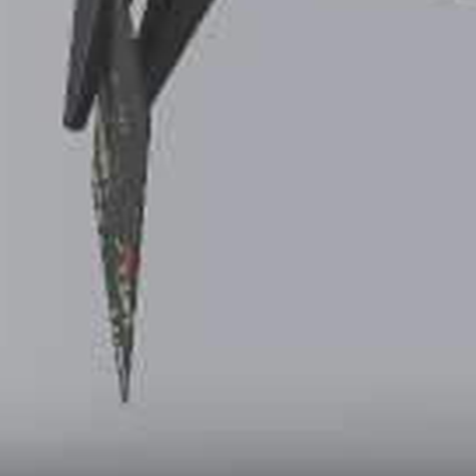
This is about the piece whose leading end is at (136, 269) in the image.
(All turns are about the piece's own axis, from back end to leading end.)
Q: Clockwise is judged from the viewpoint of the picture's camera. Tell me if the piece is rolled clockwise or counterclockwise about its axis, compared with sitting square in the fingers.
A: counterclockwise
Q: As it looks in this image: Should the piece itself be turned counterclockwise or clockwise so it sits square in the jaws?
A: clockwise
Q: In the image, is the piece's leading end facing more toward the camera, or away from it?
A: toward
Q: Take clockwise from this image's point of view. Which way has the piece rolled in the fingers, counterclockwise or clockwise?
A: counterclockwise
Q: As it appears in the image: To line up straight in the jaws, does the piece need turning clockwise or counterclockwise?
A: clockwise
